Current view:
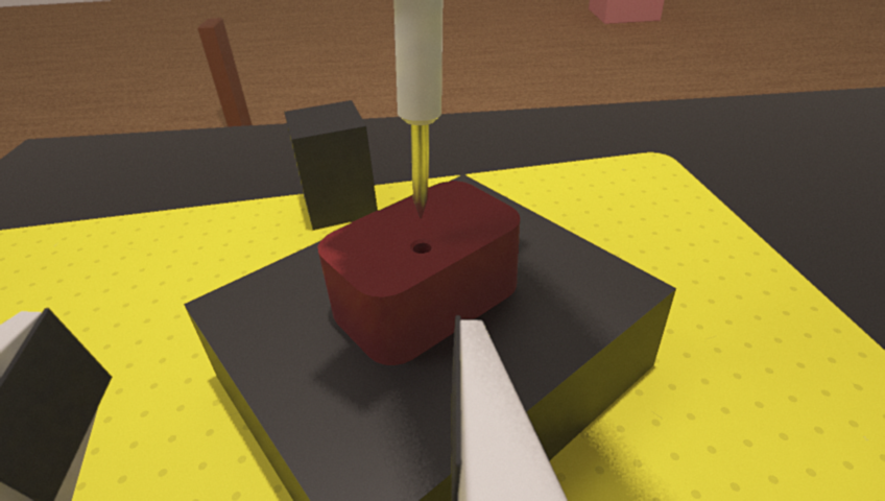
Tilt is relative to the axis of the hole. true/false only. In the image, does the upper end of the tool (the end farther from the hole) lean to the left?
false
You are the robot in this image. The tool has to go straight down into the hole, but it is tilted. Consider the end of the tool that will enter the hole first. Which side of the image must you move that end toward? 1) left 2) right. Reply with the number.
2
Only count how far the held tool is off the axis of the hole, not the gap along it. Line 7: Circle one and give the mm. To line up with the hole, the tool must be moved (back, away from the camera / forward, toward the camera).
Forward, toward the camera, 3.0 mm
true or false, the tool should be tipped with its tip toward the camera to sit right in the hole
false
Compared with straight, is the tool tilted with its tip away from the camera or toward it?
It's tilted with its tip toward the camera.
